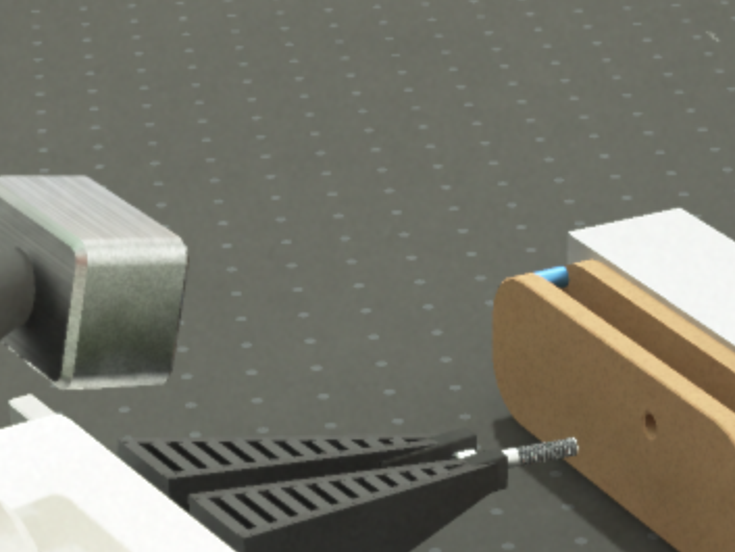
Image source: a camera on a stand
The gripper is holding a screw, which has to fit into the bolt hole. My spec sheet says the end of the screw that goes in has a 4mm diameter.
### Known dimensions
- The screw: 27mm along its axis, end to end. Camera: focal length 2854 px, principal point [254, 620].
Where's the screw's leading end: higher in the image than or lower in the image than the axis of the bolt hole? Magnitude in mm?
0.5 mm lower

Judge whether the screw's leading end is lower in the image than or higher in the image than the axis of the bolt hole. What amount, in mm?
0.5 mm lower

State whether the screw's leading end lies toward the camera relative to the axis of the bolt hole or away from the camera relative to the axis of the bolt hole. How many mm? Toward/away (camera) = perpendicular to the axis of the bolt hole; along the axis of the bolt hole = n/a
0.8 mm toward

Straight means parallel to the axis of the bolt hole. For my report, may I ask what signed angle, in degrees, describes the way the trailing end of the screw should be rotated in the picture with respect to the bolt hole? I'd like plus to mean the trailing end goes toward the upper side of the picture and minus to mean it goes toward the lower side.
-3°

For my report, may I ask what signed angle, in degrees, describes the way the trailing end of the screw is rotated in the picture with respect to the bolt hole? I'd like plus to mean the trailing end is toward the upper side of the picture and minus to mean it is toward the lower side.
+3°
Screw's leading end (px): [574, 446]
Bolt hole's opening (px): [649, 425]
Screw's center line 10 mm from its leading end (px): [530, 454]
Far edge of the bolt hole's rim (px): [643, 426]
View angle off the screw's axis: 69 deg
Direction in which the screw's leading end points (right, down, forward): [0.95, -0.19, 0.25]
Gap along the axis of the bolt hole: 18.8 mm
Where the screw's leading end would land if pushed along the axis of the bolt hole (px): [651, 427]
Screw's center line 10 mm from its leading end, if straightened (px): [532, 456]
